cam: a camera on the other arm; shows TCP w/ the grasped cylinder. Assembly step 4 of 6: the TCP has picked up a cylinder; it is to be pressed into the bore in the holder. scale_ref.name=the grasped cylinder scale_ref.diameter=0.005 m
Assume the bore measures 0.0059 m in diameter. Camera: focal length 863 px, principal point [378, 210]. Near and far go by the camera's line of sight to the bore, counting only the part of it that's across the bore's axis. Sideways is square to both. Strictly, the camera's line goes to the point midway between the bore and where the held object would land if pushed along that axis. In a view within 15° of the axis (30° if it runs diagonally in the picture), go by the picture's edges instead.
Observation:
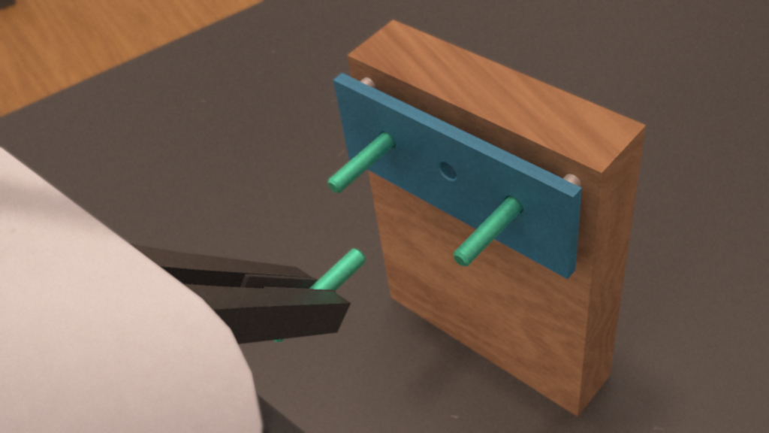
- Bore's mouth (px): [447, 171]
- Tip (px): [360, 254]
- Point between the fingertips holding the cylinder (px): [319, 299]
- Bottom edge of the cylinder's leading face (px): [364, 259]
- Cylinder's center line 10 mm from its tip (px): [334, 278]
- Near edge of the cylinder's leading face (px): [362, 252]
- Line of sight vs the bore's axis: 58°
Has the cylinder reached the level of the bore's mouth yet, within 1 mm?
No
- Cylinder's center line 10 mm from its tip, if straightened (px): [334, 278]
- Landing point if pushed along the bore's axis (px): [444, 175]
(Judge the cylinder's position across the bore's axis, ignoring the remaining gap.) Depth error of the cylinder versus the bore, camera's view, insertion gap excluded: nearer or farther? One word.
farther
